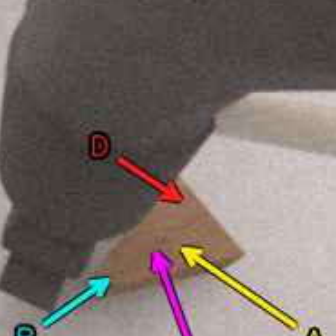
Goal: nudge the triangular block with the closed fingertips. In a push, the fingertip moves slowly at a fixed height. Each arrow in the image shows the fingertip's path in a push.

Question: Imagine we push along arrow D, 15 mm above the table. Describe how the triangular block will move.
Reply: It slides, and turns clockwise by about 35° (seen from above).
